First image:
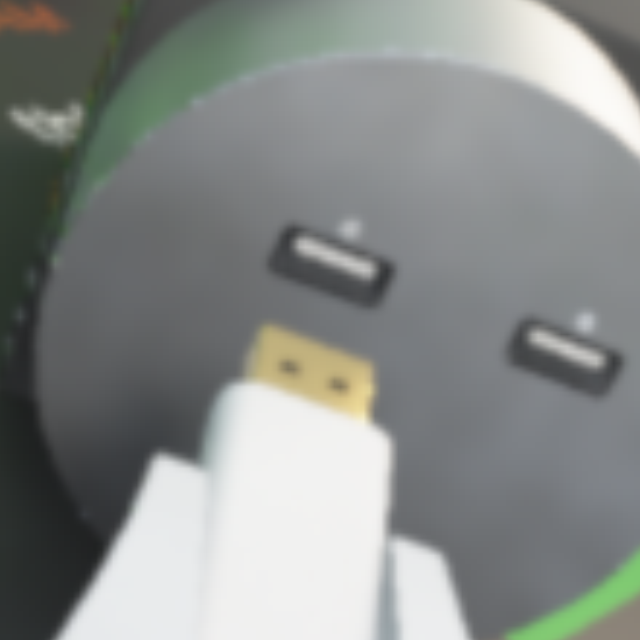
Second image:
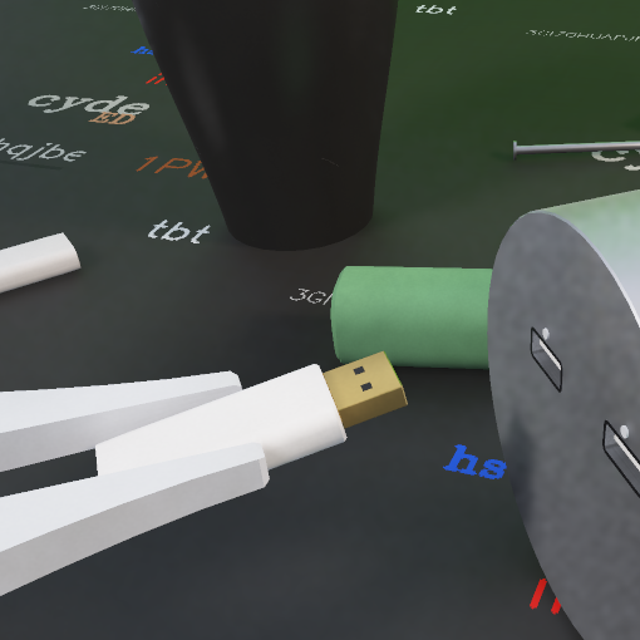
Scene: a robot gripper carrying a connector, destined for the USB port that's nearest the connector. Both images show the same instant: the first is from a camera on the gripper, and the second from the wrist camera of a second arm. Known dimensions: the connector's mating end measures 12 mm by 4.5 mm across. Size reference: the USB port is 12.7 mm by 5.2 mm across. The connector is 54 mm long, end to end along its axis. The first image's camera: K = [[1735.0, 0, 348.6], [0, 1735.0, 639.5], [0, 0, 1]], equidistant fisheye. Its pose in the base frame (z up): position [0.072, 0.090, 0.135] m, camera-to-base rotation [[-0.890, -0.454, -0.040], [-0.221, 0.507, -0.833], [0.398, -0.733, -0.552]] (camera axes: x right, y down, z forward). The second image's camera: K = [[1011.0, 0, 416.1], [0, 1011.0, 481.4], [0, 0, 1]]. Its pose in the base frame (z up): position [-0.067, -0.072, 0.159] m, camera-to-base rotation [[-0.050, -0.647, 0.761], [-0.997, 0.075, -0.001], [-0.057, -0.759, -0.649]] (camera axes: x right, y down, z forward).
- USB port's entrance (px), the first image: x=331, y=267
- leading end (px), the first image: x=310, y=359
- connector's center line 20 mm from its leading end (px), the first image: x=292, y=486
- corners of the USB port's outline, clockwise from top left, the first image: x=289, y=229, x=390, y=267, x=372, y=304, x=272, y=266
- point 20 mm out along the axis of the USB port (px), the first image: x=333, y=346
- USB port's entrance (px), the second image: x=546, y=359
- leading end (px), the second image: x=396, y=377
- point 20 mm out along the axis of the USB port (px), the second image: x=441, y=383
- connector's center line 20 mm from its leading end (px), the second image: x=289, y=416
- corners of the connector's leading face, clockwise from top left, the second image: x=384, y=349, x=402, y=385, x=408, y=405, x=389, y=369
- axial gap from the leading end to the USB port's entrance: 27 mm
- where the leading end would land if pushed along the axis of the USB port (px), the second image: x=539, y=344
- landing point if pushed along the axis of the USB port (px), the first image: x=310, y=248

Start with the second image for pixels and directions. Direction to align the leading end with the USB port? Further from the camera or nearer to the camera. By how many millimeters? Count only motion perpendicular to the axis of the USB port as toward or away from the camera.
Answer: 2 mm nearer

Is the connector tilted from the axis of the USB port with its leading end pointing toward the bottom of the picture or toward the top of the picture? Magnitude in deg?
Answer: 7° up

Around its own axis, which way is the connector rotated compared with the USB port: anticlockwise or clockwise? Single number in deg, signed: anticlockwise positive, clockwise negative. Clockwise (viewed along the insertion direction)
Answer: 0

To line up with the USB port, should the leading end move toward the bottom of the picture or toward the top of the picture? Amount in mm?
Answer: 3 mm down

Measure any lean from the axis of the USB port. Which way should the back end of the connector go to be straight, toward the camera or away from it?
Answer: Toward the camera, by 7°.

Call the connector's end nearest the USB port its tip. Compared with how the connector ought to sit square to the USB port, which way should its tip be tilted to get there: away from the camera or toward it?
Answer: Away from the camera

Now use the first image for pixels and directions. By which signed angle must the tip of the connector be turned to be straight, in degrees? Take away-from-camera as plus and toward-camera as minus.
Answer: +8°

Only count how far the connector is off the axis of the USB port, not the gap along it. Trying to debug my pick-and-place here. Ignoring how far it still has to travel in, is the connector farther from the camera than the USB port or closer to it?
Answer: Closer

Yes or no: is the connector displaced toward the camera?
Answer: Yes
